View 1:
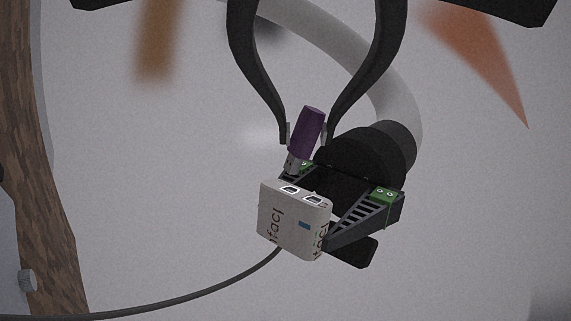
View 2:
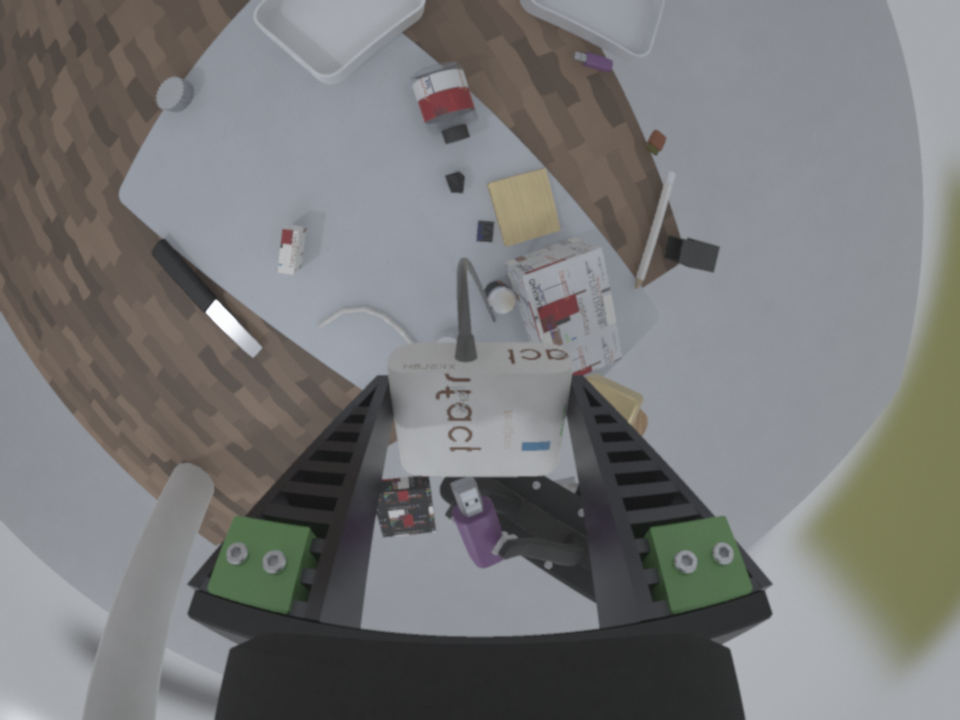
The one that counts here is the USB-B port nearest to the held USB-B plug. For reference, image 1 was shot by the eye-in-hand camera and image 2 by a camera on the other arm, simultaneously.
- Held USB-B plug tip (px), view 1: (290, 171)
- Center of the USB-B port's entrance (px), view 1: (290, 189)
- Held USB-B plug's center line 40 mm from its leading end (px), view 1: (314, 110)
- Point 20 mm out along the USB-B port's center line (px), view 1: (294, 158)
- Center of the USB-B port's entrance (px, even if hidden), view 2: (468, 459)
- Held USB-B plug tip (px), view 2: (464, 484)
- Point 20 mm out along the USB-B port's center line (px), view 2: (469, 501)
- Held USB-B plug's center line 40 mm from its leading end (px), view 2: (489, 555)
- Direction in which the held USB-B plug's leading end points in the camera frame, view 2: [-0.22, -0.90, -0.37]
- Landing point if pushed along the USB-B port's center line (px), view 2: (463, 459)
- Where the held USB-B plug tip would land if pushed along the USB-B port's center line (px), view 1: (288, 188)
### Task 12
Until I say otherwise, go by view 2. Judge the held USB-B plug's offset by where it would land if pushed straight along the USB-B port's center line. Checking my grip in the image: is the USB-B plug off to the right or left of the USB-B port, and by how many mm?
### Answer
Left, 1.6 mm
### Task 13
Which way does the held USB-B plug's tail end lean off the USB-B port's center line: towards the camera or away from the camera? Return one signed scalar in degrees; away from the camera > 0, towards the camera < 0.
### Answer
-6
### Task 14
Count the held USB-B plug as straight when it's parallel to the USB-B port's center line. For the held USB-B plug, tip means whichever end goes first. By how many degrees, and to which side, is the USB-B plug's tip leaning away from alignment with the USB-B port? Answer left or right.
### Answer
13 degrees, left
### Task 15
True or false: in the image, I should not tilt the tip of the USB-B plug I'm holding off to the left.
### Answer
True
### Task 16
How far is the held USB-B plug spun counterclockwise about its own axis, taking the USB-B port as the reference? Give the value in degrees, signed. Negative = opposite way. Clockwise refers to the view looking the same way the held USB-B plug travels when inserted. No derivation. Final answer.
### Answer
-22
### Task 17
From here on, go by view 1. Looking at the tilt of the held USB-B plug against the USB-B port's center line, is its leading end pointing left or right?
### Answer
Left
